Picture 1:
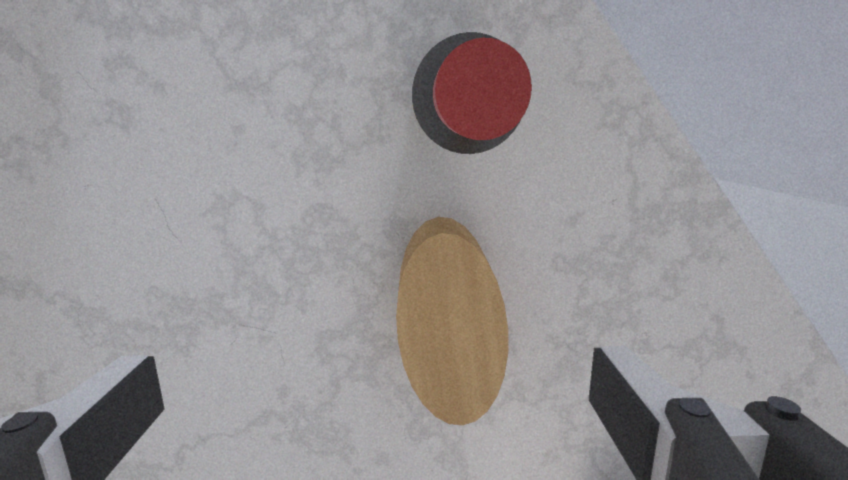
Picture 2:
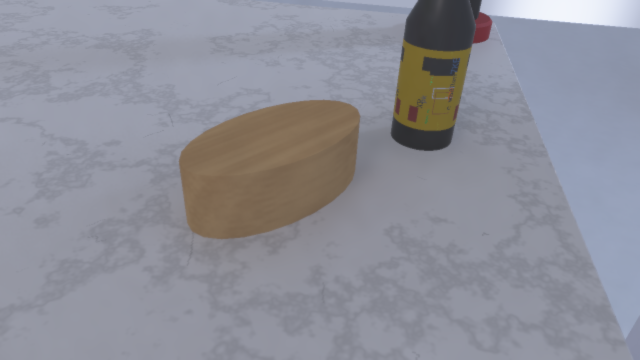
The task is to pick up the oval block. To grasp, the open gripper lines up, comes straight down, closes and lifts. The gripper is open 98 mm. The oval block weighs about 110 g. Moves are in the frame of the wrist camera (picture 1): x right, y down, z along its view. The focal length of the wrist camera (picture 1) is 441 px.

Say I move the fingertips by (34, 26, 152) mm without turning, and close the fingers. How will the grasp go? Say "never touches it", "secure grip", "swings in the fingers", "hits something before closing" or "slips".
secure grip

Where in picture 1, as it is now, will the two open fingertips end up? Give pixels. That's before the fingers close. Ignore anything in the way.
(378, 342) and (549, 339)

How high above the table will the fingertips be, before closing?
18 mm

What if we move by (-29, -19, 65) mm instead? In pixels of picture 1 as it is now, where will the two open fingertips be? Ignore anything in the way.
(187, 274) and (447, 269)

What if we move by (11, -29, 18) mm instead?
(241, 252) and (605, 246)

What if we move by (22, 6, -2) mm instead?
(255, 410) and (691, 400)

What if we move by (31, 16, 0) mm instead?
(295, 453) and (723, 444)

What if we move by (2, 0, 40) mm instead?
(242, 341) and (549, 335)

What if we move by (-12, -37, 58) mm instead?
(223, 227) and (496, 222)

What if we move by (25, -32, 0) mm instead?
(271, 241) and (699, 234)
